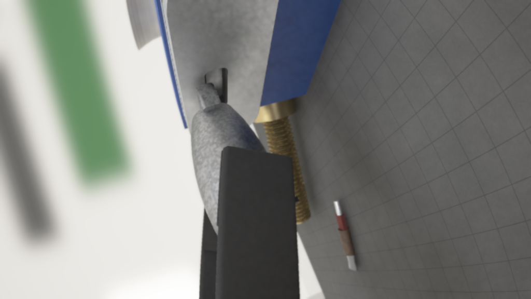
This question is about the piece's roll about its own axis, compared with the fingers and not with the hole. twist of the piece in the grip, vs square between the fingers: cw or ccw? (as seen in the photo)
ccw
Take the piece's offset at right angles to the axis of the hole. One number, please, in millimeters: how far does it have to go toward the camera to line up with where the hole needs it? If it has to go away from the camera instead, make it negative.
+1.4 mm
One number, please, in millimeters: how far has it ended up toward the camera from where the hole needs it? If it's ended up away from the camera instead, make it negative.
-1.4 mm
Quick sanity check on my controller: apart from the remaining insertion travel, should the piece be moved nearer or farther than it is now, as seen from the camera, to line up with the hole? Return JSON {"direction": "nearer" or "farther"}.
{"direction": "nearer"}
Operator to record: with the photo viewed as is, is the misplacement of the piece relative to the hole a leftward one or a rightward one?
Leftward
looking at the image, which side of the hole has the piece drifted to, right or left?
left
